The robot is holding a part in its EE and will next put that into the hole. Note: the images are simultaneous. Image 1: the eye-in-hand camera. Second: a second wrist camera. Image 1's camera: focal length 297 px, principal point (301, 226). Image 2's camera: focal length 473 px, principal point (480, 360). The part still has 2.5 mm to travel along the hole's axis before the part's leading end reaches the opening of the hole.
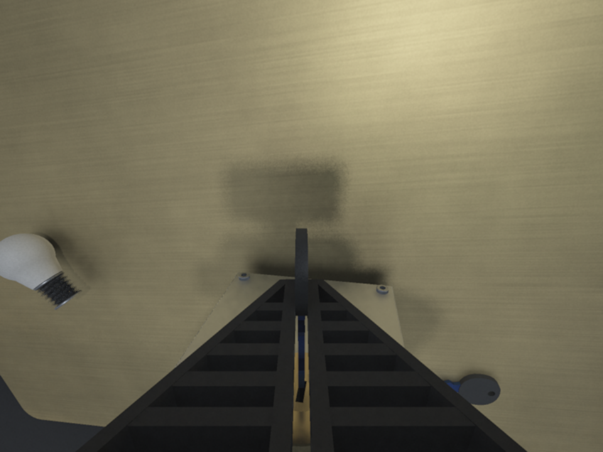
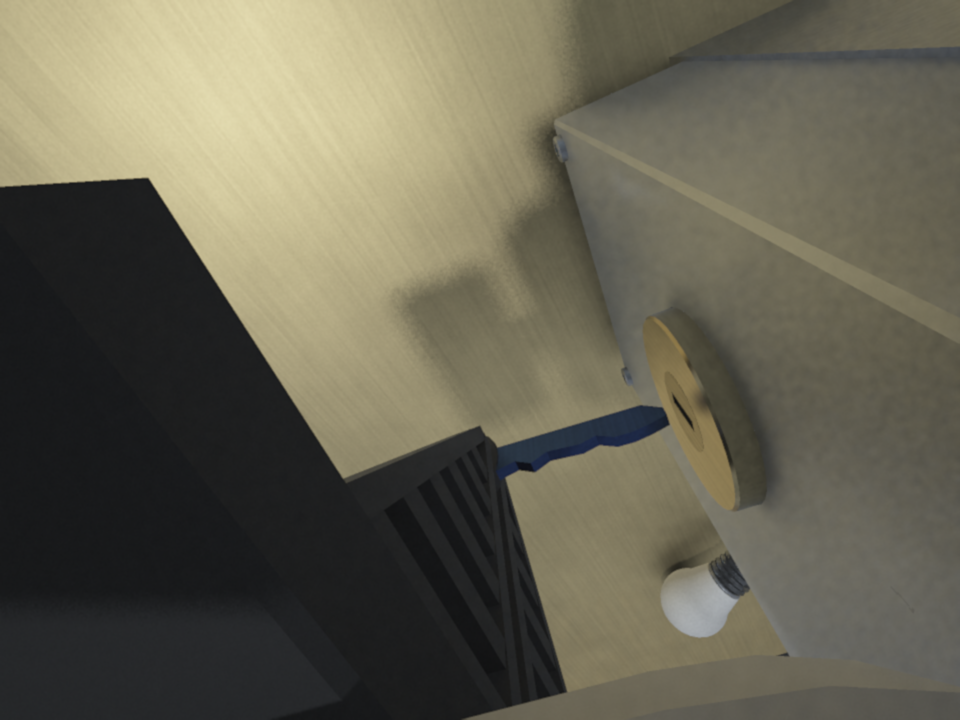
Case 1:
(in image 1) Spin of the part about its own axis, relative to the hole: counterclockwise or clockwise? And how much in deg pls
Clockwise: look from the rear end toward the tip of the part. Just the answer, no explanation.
9° counterclockwise

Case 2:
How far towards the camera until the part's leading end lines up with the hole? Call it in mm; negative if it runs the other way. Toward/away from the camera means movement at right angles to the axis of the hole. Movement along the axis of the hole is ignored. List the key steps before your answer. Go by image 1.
Image 1: tip at (301, 385), hole at (301, 391)
Image 2: tip at (666, 416), hole at (682, 411)
Let g be the gap along the axis, d the offset away from image 1's camera, and s the offset to the right in image 1
s ≈ 0.0 mm
In image 1 it looks 1.6 mm out along the axis: 0.61 g + 0.79 d = 1.6
In image 2 it looks 2.5 mm out along the axis: 0.98 g + 0.15 d - 0.11 s = 2.5
Solving: g = 2.5 mm, d = 0.1 mm
Final answer: 0.1

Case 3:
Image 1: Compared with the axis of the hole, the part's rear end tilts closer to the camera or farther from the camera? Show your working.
If it were straight, the part would be seen about 39° from end-on
It's seen about 43° from end-on
Its rear end leans 43 - 39 = 4° farther from the camera, so its tip points closer to the camera
Final answer: Farther

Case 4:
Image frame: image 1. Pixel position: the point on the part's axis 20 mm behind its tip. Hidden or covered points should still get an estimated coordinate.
(301, 330)

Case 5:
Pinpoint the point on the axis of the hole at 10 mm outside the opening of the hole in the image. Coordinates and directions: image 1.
(301, 367)

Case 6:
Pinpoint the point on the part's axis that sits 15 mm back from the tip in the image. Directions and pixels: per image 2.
(573, 442)

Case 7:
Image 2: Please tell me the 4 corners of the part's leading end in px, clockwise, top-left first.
(663, 407), (667, 414), (670, 424), (666, 417)

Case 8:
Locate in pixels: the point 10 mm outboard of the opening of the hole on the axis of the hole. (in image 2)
(619, 432)

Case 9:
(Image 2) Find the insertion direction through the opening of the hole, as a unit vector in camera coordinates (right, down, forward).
[0.92, -0.35, -0.15]

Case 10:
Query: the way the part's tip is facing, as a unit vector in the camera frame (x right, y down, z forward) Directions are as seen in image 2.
[0.92, -0.32, -0.23]

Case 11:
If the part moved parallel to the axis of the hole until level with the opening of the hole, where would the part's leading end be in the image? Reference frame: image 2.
(682, 410)

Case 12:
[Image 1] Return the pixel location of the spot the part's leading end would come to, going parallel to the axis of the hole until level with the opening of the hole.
(301, 390)

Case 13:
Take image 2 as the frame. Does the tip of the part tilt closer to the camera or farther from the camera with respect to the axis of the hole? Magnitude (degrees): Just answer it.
4° closer

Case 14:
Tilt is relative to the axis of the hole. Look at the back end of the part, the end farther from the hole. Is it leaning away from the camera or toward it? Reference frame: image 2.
Away
